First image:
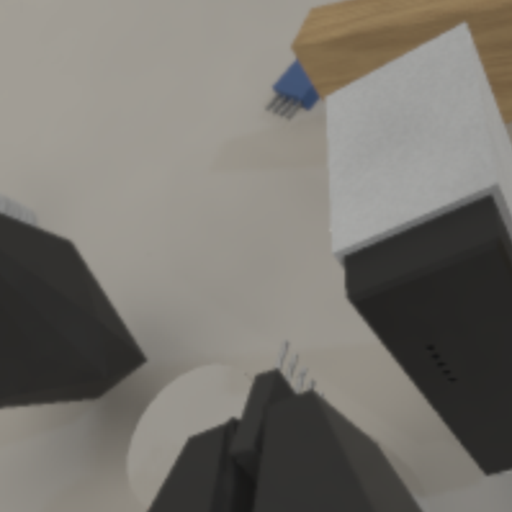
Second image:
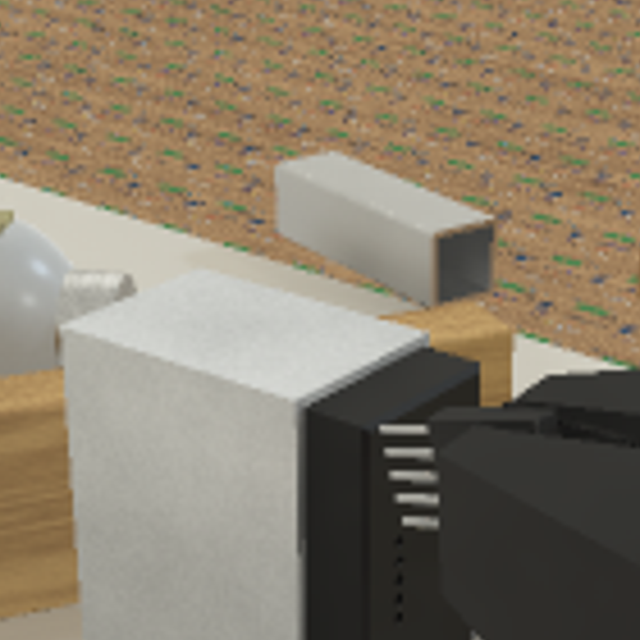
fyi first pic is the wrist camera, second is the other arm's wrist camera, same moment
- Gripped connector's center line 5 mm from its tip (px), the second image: (429, 476)
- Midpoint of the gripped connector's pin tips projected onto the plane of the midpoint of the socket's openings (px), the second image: (324, 452)
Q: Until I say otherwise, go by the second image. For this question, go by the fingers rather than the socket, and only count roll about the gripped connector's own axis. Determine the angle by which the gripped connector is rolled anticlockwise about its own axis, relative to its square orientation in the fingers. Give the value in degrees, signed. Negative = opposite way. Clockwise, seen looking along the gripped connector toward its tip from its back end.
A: -4
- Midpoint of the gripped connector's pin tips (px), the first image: (303, 369)
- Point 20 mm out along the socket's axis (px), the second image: (545, 633)
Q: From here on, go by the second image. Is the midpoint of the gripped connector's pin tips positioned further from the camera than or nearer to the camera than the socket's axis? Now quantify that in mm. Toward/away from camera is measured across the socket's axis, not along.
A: 23.2 mm nearer
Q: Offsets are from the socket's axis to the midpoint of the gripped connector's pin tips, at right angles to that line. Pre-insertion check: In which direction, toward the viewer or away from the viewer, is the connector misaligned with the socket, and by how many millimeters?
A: Toward the viewer, 23.2 mm
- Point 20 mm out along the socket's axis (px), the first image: (454, 473)
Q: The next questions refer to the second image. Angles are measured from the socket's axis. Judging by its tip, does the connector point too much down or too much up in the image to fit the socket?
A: down
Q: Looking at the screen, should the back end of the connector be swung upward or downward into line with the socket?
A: downward
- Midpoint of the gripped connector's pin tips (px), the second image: (393, 475)
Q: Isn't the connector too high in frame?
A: Yes
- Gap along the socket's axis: 9.1 mm
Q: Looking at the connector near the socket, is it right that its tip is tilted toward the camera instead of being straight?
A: No
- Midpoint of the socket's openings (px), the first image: (441, 364)
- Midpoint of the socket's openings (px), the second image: (399, 579)
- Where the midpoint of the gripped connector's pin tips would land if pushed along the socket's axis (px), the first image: (303, 319)
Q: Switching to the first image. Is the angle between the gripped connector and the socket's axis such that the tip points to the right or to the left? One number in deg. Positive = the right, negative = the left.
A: 10
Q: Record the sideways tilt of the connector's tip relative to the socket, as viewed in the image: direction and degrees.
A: Right, 10°
